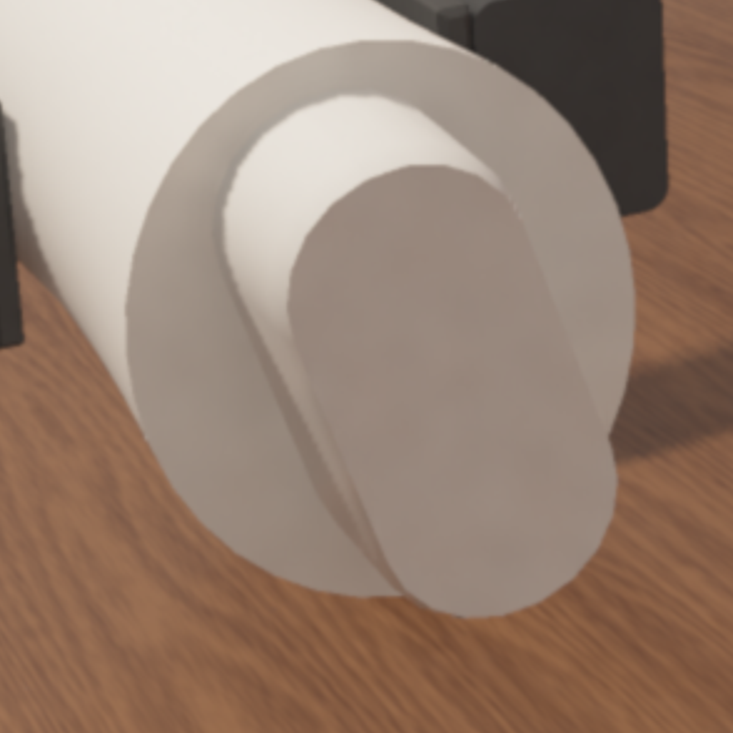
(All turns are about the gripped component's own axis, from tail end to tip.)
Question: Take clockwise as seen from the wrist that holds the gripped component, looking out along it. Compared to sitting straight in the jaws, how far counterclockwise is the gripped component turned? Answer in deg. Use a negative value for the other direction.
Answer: -18

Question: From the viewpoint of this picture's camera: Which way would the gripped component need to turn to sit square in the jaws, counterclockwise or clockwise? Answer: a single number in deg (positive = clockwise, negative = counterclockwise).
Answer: 18

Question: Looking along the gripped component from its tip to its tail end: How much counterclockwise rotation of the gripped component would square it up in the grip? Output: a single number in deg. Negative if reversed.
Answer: -18

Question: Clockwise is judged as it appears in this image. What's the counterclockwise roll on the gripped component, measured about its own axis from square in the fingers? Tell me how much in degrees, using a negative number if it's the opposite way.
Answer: 18
